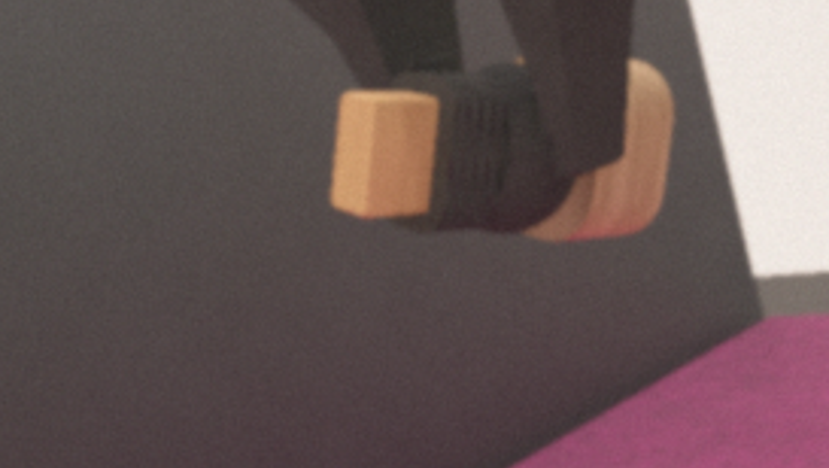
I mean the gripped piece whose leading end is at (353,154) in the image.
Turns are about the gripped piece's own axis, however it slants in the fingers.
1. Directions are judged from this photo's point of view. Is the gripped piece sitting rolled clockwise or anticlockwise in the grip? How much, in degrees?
Clockwise, 17 deg
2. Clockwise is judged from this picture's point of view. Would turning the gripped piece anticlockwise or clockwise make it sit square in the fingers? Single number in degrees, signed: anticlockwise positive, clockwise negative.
17
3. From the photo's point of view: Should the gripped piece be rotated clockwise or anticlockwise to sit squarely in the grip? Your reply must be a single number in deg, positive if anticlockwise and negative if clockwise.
17
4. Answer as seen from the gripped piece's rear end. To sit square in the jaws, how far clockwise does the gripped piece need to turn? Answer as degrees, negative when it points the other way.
17
